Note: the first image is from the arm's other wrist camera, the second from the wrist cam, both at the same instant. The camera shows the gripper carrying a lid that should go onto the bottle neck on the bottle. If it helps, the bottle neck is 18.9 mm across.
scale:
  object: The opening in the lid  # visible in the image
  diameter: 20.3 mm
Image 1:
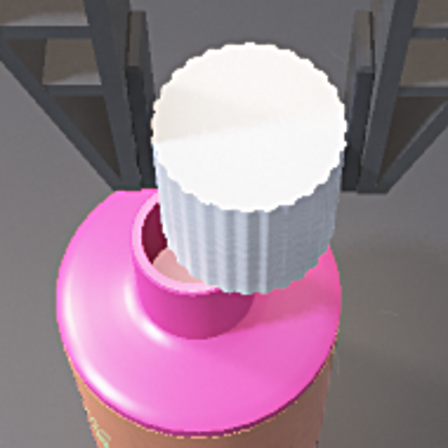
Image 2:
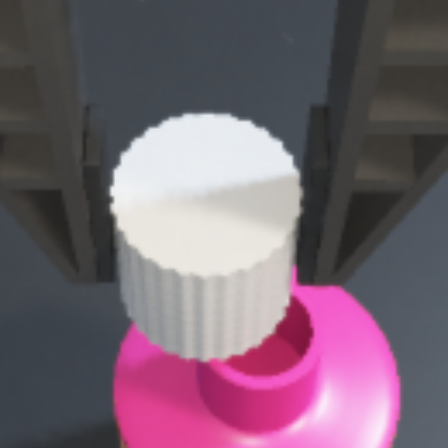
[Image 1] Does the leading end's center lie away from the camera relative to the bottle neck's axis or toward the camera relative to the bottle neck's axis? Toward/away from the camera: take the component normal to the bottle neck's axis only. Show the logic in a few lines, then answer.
Image 1: leading end at (248, 214), bottle neck at (192, 235)
Image 2: leading end at (205, 283), bottle neck at (260, 329)
Let g be the gap along the axis, d the offset away from image 1's camera, and s the offset to the right in image 1
s ≈ 8.0 mm
In image 1 it looks 2.2 mm out along the axis: 0.43 g + 0.9 d - 0.04 s = 2.2
In image 2 it looks 5.7 mm out along the axis: 0.43 g - 0.89 d - 0.13 s = 5.7
Solving: g = 10.8 mm, d = -2.4 mm
Answer: Toward
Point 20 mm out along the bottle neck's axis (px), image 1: (187, 171)
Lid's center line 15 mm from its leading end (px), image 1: (248, 163)
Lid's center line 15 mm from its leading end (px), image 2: (205, 231)
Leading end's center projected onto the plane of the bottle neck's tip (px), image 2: (205, 316)
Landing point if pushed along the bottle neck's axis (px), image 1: (247, 247)

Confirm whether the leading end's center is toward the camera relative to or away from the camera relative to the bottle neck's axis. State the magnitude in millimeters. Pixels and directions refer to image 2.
Away, 1.5 mm
